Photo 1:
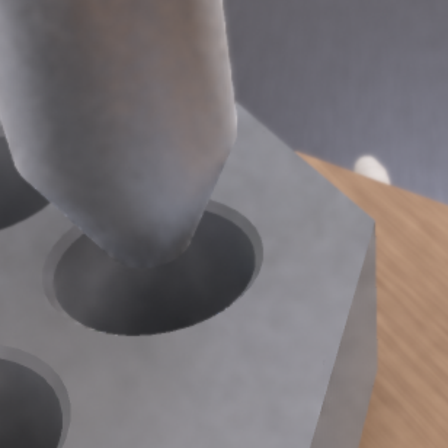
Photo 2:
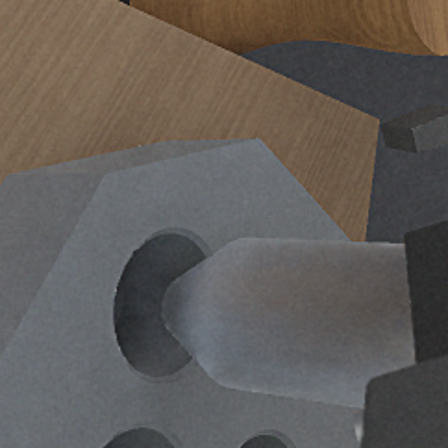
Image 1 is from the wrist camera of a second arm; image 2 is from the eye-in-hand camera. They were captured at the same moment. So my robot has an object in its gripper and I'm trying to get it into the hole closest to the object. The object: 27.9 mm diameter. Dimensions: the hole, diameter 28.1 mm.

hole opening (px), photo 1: (153, 259)
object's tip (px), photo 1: (149, 241)
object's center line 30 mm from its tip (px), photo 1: (105, 37)
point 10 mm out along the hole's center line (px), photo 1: (141, 201)
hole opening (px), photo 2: (170, 304)
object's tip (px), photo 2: (182, 305)
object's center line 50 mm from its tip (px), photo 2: (386, 325)
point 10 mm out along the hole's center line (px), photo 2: (206, 307)
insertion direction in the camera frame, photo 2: [-0.81, 0.10, 0.58]
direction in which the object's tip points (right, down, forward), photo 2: [-0.81, 0.10, 0.58]
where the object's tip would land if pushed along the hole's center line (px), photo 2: (170, 304)
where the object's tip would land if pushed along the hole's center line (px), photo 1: (153, 259)
